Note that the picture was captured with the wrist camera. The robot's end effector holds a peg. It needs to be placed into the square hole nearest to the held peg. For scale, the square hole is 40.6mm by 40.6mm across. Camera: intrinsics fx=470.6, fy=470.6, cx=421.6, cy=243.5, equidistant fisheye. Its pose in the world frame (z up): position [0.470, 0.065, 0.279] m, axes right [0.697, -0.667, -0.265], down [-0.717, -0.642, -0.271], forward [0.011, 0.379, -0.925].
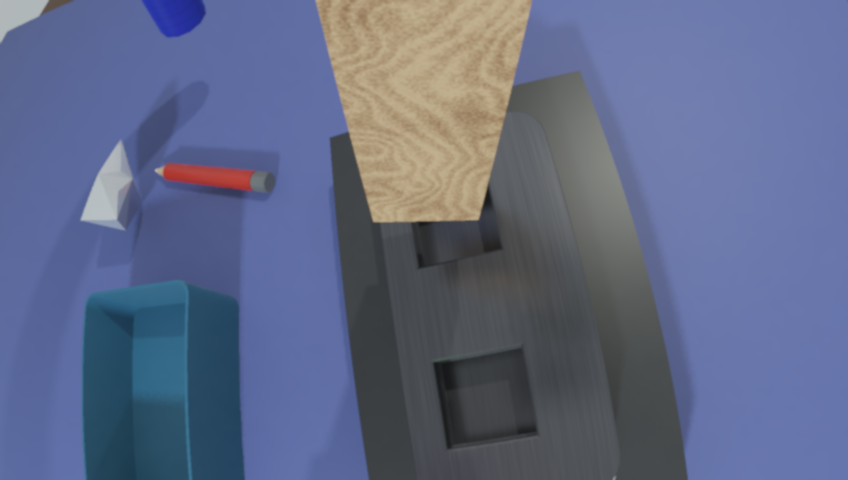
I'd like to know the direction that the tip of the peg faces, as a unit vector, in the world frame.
[-0.22, 0.13, -0.97]
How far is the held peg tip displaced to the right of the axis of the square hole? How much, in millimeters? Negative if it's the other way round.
0
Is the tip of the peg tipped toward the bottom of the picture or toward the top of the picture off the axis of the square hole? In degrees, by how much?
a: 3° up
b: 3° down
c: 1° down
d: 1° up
b
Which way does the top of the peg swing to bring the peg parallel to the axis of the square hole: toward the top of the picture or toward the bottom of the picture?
down
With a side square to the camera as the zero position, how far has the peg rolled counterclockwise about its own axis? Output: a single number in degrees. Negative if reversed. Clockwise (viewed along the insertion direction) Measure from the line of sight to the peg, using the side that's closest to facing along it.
1
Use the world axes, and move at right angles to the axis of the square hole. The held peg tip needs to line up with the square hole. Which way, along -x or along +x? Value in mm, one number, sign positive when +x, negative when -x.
0
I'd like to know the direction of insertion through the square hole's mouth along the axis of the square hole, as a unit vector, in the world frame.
[0.00, 0.00, -1.00]
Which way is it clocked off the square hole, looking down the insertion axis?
Clockwise
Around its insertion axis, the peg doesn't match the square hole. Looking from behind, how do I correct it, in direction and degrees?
Counter-clockwise by 7°
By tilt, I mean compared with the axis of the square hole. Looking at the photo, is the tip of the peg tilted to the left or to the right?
To the left.
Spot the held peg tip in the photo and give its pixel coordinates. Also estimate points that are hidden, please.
(424,175)
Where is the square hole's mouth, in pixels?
(451,217)
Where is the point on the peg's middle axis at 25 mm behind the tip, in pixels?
(424,141)
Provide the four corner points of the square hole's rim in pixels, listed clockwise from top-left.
(405,190), (484,169), (501,248), (417,267)
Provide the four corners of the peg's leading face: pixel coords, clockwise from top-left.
(378,137), (469,135), (475,218), (376,220)
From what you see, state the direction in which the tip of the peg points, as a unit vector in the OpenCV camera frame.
[0.01, 0.34, 0.94]
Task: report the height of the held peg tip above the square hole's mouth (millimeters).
48
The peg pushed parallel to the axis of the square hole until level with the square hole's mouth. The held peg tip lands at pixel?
(451,216)
